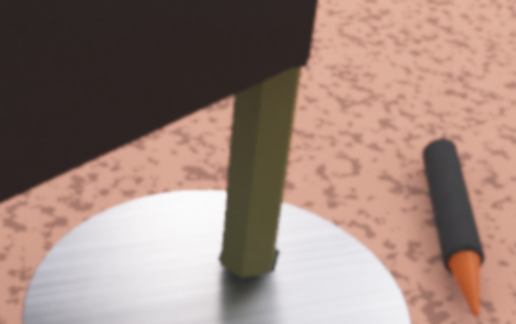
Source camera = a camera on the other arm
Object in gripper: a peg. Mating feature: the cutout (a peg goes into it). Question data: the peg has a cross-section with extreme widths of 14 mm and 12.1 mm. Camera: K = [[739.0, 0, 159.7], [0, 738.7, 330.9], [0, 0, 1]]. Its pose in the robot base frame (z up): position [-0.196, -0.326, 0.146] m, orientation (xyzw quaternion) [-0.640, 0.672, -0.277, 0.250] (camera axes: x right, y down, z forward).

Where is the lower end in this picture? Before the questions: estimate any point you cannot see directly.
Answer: (247, 261)
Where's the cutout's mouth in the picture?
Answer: (248, 255)
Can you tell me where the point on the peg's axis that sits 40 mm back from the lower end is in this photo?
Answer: (266, 96)
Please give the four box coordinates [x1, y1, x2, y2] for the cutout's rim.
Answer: [217, 235, 279, 276]
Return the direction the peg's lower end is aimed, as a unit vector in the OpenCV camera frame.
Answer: [-0.02, 0.78, 0.62]
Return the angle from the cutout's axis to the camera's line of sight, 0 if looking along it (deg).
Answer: 50.2°
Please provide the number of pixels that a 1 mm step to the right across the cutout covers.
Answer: 4.2
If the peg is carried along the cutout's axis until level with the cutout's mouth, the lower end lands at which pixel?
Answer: (246, 265)
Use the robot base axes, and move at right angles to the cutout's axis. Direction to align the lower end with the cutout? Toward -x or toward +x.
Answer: +x
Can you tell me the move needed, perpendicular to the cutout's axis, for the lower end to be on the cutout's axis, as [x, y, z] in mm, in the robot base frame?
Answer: [3.5, -1.0, 0.0]
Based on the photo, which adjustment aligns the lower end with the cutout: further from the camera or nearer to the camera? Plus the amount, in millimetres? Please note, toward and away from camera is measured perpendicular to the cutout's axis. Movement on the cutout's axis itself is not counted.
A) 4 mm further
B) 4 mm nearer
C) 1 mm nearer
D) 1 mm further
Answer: A
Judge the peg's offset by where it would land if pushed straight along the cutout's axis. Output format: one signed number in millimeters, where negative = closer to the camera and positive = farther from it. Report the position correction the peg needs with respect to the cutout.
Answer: 4
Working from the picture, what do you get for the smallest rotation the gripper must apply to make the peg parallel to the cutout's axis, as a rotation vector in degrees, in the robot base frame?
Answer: [-1, -8, 0]
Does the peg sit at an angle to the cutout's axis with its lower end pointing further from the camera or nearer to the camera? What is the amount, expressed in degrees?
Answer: nearer, 7.7°
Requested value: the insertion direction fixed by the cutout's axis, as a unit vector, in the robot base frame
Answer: [0.00, 0.00, -1.00]
